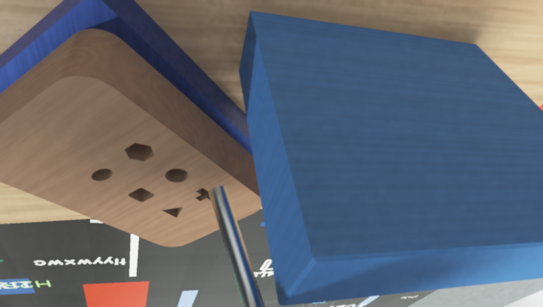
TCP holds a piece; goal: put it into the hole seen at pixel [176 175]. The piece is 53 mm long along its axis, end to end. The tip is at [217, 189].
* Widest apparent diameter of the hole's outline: 24 px
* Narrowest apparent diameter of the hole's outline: 14 px
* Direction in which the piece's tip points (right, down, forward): [-0.35, -0.85, 0.40]
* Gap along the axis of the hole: 7.4 mm
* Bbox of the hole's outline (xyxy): [165, 168, 188, 182]
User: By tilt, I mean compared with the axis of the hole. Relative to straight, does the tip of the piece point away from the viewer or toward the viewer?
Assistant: toward
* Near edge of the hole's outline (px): [176, 168]
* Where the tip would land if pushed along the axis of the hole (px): [215, 169]
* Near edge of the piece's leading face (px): [217, 186]
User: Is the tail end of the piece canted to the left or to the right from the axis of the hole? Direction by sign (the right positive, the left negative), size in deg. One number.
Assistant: +13
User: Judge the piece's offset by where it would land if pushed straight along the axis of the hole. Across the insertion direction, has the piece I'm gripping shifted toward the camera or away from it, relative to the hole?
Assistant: It has shifted toward the camera.
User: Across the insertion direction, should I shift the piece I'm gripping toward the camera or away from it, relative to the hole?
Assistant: I should shift it away from the camera.
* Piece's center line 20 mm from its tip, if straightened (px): [222, 254]
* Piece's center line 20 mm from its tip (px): [238, 256]
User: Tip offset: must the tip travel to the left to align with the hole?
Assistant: Yes
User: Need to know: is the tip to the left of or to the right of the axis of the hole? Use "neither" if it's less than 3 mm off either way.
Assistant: Right
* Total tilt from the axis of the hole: 18°
